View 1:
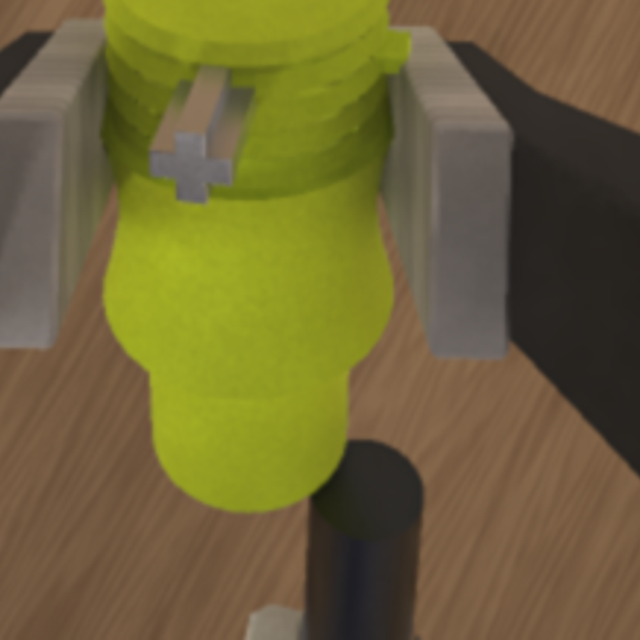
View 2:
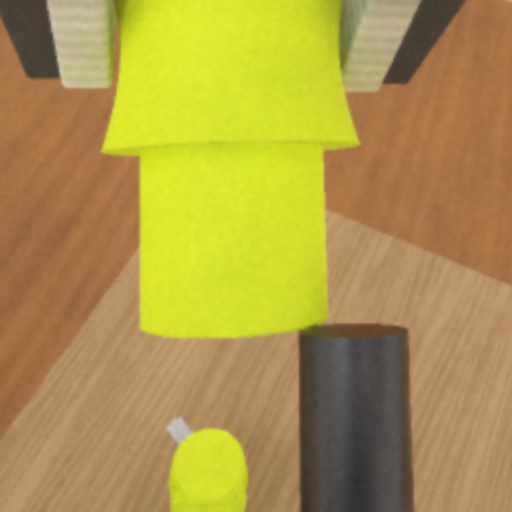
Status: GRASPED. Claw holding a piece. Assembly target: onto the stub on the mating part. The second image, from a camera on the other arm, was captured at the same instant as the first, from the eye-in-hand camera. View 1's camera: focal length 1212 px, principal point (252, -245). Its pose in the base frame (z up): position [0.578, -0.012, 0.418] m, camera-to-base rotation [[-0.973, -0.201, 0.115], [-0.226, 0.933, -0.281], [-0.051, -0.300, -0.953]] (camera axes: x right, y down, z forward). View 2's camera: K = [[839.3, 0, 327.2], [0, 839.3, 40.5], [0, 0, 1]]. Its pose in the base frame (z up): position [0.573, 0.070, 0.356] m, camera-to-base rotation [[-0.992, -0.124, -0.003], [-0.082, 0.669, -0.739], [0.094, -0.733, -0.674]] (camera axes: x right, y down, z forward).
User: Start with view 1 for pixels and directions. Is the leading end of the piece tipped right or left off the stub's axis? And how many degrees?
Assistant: right, 1°

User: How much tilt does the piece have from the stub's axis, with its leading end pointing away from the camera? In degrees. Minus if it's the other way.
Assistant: 1

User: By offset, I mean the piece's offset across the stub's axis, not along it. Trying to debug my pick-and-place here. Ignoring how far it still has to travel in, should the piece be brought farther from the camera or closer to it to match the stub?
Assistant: Closer

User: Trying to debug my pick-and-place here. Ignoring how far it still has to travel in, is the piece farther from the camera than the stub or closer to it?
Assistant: Farther

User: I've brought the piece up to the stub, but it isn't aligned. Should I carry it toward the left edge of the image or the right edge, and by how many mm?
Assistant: The right edge, 13 mm

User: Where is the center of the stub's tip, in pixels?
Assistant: (366, 487)

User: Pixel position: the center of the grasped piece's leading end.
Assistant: (249, 424)

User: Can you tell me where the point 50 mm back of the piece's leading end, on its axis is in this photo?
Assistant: (246, 41)

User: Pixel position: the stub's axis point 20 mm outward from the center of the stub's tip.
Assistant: (376, 337)

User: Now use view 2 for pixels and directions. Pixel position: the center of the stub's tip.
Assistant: (353, 330)

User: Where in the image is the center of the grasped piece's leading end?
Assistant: (235, 322)

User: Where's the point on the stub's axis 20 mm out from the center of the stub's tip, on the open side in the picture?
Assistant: (349, 152)

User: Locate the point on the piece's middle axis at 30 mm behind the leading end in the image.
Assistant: (231, 71)

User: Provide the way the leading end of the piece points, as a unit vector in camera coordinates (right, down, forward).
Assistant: [0.04, 0.98, -0.18]

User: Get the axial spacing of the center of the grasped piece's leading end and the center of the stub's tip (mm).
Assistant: 0 mm

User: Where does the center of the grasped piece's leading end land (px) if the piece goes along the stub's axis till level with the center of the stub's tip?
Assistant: (235, 326)

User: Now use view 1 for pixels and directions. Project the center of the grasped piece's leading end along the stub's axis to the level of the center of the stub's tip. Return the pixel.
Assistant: (249, 428)
